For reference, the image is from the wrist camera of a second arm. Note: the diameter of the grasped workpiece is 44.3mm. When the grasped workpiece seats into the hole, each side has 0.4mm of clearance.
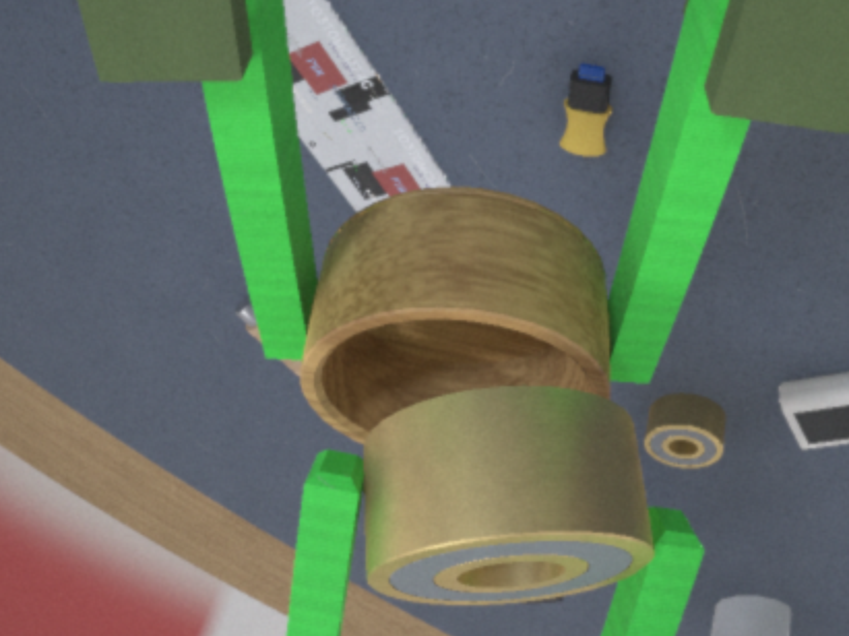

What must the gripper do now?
Swing the grasped workpiece's rear end 7.5 deg left and 3.6 deg toward the camera, pivoting on its leading end. Shift the grasped workpiece 7.9 mm left and 1.1 mm toward the camera. Then guide it straight in.
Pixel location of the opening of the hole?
[454, 400]
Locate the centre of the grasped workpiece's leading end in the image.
[499, 447]
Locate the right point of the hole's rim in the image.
[588, 409]
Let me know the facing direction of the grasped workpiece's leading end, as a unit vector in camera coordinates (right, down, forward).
[-0.08, -0.87, 0.48]
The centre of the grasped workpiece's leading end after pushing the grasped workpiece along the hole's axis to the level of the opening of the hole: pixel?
[501, 407]
